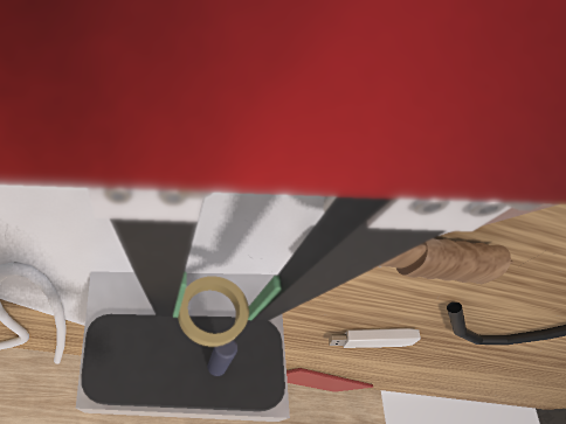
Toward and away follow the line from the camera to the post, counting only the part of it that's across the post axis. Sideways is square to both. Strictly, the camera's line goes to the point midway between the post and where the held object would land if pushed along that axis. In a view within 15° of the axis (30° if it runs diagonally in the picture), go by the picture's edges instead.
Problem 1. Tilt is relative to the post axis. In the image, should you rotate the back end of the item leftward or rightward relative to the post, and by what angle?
Leftward, 5°

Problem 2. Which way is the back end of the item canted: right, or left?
It's canted right.

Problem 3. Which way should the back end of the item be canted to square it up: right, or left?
It should be canted left.

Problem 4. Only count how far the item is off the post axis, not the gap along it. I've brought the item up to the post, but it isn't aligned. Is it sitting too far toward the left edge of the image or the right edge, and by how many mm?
The left edge, 9 mm

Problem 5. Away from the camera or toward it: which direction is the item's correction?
Toward the camera.

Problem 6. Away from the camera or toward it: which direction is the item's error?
Away from the camera.

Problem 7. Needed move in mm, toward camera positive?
9 mm
